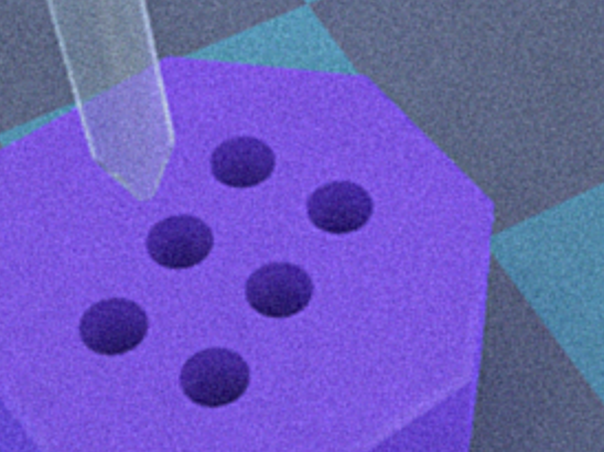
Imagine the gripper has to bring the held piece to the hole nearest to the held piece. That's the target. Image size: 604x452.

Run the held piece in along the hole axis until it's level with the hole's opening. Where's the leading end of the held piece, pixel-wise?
[186, 382]
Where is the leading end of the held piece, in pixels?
[144, 193]
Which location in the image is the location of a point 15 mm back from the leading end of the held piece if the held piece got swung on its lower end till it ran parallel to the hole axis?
[122, 90]
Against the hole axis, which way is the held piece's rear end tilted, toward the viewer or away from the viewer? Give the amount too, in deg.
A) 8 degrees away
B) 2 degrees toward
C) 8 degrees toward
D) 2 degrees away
D
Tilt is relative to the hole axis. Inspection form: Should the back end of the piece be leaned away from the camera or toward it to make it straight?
The back end should be leaned 2° toward the camera.
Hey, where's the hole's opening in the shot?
[214, 376]
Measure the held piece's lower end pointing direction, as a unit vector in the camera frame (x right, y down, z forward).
[0.03, 0.49, 0.87]
